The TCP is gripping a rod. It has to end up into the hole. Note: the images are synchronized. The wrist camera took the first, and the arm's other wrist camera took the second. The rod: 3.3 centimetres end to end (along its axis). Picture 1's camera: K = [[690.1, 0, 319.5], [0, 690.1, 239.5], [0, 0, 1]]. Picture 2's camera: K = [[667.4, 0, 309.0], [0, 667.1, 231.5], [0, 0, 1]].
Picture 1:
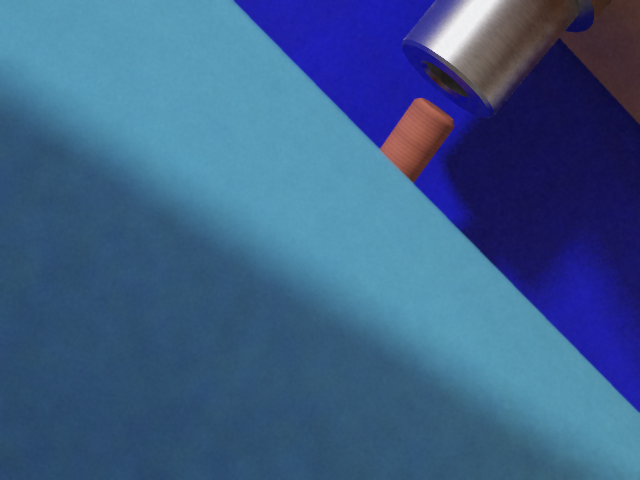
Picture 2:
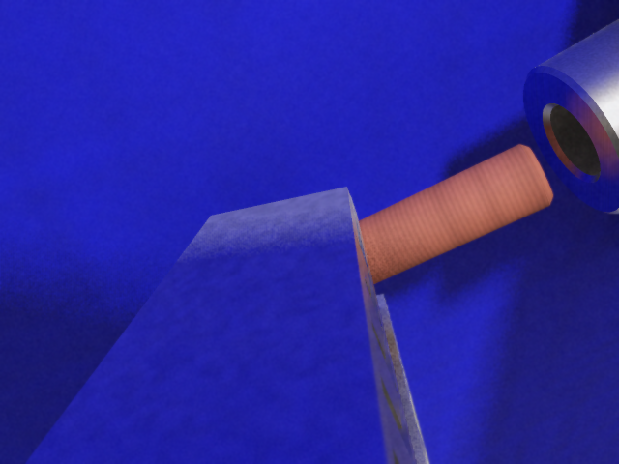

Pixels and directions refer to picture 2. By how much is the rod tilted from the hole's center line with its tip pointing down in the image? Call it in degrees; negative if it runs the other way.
5
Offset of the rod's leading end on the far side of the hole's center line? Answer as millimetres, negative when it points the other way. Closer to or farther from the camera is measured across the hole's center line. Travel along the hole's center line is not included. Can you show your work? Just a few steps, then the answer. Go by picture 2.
Picture 2: tip at (540, 171), hole at (570, 143)
Picture 1: tip at (437, 109), hole at (445, 81)
Let g be the gap along the axis, d the offset away from picture 2's camera, and s the offset downward in picture 2
s ≈ 0.8 mm
In picture 2 it looks 3.2 mm out along the axis: 0.92 g + 0.38 d = 3.2
In picture 1 it looks 1.4 mm across the axis (right is positive): 0.58 d + 0.81 s = 1.4
Solving: g = 2.9 mm, d = 1.3 mm
Final answer: 1.3
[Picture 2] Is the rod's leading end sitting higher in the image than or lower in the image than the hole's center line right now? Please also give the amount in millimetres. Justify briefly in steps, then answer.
Tip at (540, 171), hole at (570, 143)
Gap along the axis ≈ 3.0 mm
Pushed straight in, it lands at (570, 154)
Its miss has a component of 9.9 px down in the image
Scale that way ≈ 11.62 px/mm
Offset = 9.9 / 11.62 = 0.9 mm
Final answer: Lower, 0.9 mm
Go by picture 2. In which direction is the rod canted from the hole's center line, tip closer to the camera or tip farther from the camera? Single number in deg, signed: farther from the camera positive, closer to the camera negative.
-15
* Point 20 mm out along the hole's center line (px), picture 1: (340, 208)
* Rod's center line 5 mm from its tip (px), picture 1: (413, 142)
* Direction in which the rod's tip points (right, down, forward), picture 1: [0.54, -0.77, -0.34]
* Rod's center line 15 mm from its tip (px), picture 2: (386, 243)
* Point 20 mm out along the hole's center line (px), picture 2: (367, 260)
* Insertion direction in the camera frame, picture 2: [0.87, -0.50, 0.01]
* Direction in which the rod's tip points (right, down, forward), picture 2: [0.87, -0.42, -0.26]
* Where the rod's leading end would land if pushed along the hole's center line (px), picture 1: (453, 89)
